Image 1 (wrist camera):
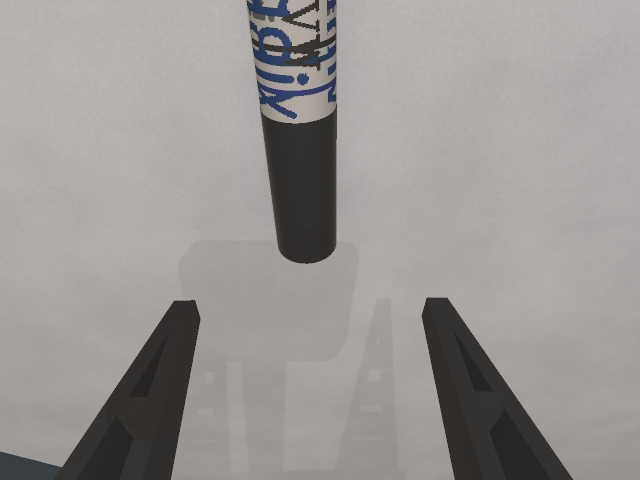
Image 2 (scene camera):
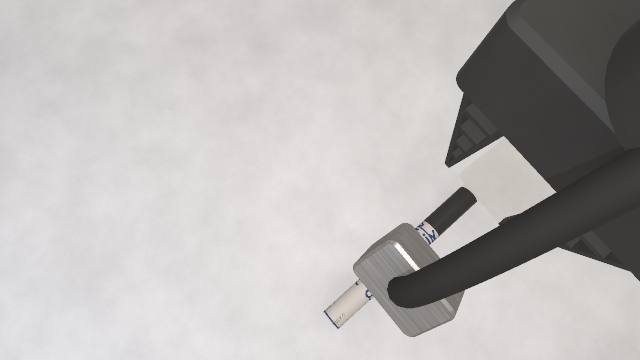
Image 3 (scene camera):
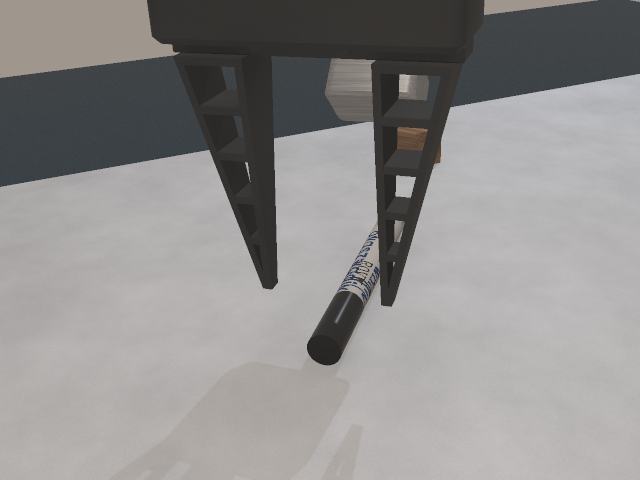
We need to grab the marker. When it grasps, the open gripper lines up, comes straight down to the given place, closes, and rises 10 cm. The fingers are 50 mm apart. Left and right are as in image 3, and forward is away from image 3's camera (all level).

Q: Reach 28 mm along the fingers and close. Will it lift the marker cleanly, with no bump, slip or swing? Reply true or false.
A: true
